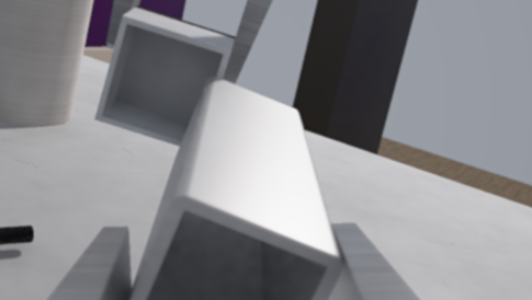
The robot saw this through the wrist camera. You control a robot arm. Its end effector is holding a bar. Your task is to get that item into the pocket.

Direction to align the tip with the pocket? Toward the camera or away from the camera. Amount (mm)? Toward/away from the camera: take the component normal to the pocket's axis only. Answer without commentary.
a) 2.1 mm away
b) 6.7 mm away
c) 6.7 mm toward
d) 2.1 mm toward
c
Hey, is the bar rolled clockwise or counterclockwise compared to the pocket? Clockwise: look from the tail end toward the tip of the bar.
clockwise
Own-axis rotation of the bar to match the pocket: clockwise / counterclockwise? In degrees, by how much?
counterclockwise, 5°
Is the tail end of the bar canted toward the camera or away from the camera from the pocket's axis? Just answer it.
toward
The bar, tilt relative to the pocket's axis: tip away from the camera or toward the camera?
away
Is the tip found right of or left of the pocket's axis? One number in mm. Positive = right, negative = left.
27.0
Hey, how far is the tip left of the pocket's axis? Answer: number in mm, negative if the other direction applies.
-27.0
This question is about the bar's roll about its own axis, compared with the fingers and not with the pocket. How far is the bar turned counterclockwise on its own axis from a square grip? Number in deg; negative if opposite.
-23
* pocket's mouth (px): (161, 85)
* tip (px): (236, 137)
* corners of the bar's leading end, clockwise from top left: (209, 74), (301, 111), (262, 198), (173, 162)
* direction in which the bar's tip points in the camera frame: [0.05, -0.22, 0.97]
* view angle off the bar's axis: 16°
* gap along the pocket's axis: 1.3 mm
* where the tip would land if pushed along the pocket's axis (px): (236, 136)
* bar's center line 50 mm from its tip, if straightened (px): (227, 199)
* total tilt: 2°
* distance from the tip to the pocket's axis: 27.8 mm
